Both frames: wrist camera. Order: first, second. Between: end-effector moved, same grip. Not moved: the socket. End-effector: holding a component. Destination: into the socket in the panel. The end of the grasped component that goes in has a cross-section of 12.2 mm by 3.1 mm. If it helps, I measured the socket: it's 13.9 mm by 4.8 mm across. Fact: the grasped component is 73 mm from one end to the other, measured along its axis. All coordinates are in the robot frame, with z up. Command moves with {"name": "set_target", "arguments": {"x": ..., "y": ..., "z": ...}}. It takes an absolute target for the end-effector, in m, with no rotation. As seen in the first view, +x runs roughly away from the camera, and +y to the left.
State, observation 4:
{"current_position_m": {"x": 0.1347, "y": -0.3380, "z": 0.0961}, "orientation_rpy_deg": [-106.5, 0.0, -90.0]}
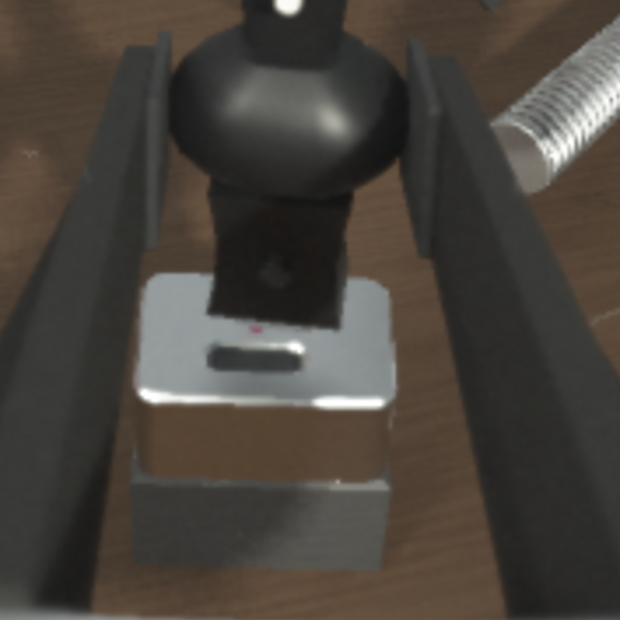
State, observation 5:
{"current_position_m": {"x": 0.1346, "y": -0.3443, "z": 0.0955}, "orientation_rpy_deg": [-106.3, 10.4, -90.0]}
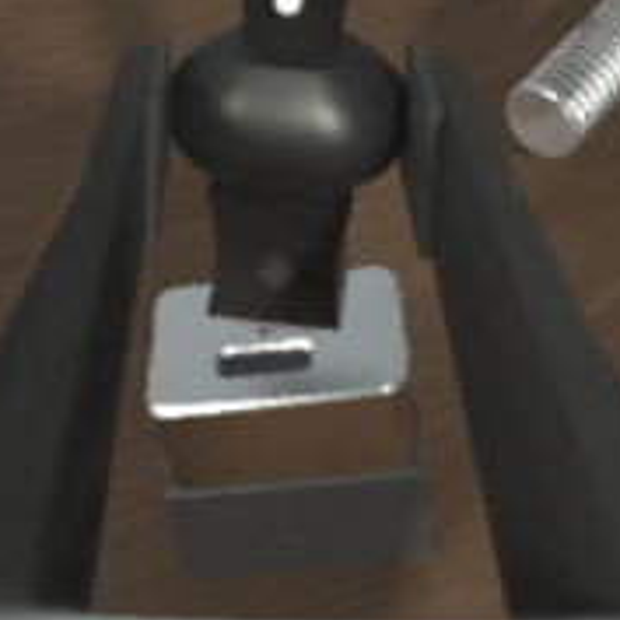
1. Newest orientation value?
[-106.3, 10.4, -90.0]
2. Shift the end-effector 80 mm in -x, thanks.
{"name": "set_target", "arguments": {"x": 0.0546, "y": -0.3443, "z": 0.0955}}
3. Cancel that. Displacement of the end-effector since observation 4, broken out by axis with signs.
{"x": -0.0001, "y": -0.0063, "z": -0.0006}
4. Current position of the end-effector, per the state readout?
{"x": 0.1346, "y": -0.3443, "z": 0.0955}
